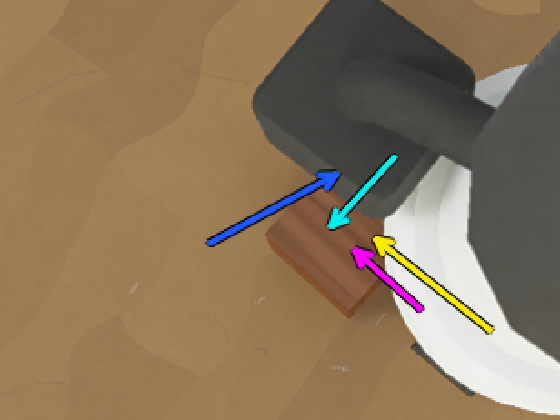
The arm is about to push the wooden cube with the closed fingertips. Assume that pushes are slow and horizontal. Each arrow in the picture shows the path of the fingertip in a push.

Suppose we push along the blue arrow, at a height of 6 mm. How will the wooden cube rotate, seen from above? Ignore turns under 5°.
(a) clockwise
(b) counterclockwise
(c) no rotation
a
